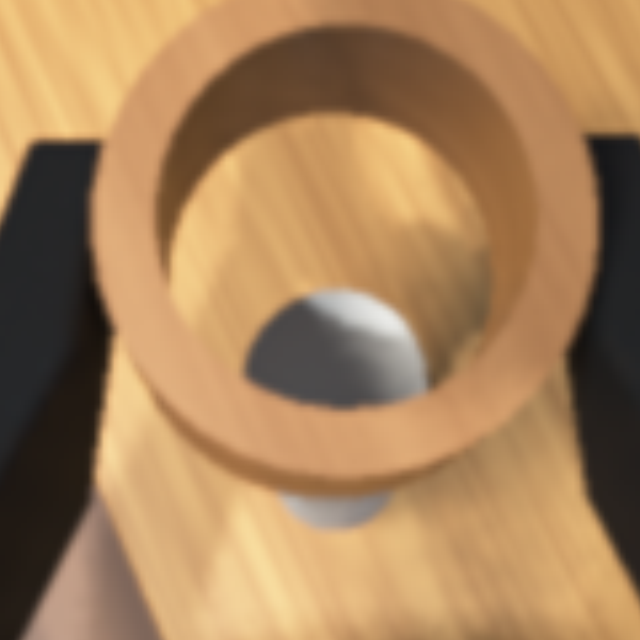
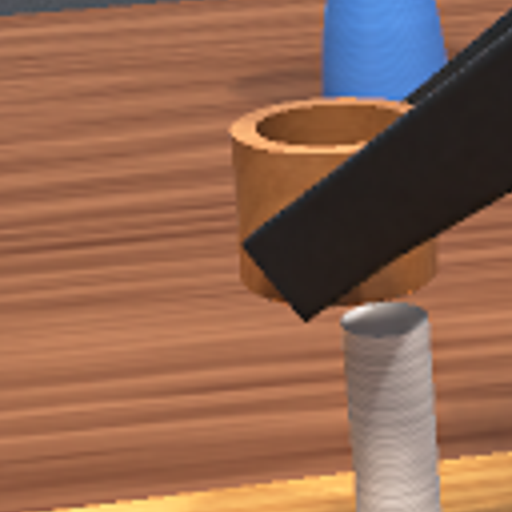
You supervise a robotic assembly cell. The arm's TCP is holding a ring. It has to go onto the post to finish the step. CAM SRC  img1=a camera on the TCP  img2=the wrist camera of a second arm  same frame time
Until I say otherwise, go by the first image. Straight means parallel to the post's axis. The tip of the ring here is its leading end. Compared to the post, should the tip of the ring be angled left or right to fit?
Right.
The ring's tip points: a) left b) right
a
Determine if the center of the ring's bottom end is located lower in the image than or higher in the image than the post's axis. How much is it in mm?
higher, 6.3 mm
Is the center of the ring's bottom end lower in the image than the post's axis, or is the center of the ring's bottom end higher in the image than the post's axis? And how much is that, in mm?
higher, 6.3 mm
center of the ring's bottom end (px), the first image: [332, 273]
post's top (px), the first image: [333, 384]
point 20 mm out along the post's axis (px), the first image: [332, 340]
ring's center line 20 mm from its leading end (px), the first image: [345, 215]
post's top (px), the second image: [384, 319]
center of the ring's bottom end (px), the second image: [340, 272]
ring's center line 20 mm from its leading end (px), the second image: [333, 137]
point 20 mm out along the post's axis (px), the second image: [374, 188]
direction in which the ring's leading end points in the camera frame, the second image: [0.03, 0.94, 0.34]
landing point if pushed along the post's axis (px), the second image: [343, 316]
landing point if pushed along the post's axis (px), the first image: [332, 291]
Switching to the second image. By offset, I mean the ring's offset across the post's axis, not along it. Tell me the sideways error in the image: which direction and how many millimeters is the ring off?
Left, 5.9 mm
